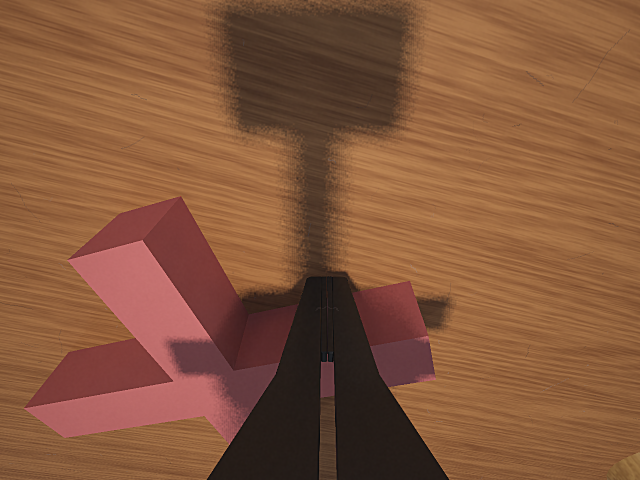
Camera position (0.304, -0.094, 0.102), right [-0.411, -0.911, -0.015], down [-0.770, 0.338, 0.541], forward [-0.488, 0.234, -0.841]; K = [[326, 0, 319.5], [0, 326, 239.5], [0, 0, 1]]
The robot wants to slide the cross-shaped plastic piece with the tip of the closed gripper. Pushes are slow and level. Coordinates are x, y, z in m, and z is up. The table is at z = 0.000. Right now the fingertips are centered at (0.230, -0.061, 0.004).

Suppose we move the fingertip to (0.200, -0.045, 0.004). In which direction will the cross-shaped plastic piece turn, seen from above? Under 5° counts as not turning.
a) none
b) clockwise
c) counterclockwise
b

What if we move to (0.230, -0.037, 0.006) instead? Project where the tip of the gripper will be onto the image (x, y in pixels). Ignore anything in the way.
(270, 302)
